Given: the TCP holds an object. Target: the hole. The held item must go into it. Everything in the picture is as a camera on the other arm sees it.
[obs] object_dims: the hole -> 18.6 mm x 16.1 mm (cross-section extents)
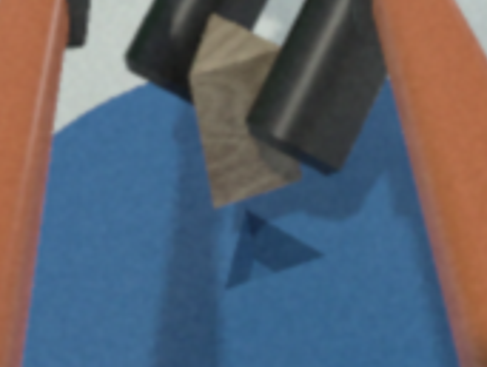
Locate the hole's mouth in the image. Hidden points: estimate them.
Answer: (265, 250)

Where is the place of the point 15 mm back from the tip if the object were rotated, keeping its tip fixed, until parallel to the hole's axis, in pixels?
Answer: (239, 111)

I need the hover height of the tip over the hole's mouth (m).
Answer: 0.018

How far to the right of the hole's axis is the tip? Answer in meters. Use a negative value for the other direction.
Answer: -0.001

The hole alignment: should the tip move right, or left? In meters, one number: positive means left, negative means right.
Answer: -0.001

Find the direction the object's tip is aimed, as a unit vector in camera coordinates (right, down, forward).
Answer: [0.14, 0.85, 0.50]

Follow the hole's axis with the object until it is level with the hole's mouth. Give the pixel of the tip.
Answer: (262, 254)

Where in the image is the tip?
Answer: (250, 179)

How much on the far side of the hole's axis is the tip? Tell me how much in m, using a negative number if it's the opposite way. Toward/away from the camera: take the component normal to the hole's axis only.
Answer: -0.001

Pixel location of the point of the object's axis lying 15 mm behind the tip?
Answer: (239, 111)

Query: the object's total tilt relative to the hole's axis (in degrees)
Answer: 0
